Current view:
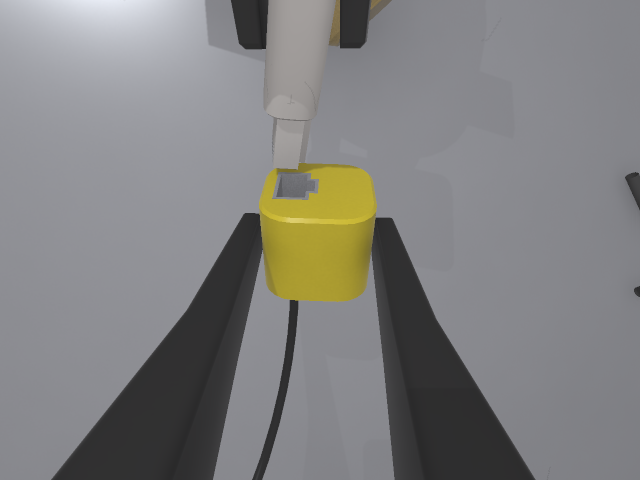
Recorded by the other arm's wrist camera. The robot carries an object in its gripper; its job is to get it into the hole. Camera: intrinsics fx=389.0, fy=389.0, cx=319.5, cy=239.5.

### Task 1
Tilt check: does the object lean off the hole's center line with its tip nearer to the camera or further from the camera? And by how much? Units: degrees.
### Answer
Further, 10°
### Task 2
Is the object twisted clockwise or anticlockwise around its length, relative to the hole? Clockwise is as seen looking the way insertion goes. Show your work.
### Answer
Across its tip, its midline runs from x=268, y=155 to x=300, y=157
Matched to the hole, that would run from x=268, y=153 to x=300, y=158
So it's rolled about 9° anticlockwise
Answer: Anticlockwise
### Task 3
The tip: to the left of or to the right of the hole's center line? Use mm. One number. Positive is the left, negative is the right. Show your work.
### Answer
Tip at x=284, y=156, hole at x=292, y=185
Gap along the axis ≈ 3.2 mm
Pushed straight in, it lands at x=284, y=166
Its miss has a component of 7.4 px to the left
Scale that way ≈ 3.7 px/mm
Offset = 7.4 / 3.7 = 2.0 mm
Answer: 2.0
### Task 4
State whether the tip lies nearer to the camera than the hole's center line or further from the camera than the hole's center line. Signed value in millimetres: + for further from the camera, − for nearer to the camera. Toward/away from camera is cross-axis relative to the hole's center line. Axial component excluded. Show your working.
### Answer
Tip at x=284, y=156, hole at x=292, y=185
Gap along the axis ≈ 3.2 mm
Pushed straight in, it lands at x=284, y=166
Its miss has a component of 18.6 px further from the camera
Scale that way ≈ 1.76 px/mm
Offset = 18.6 / 1.76 = 10.6 mm
Answer: 10.6
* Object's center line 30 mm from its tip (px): x=296, y=43
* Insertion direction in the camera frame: [-0.02, 0.79, 0.61]
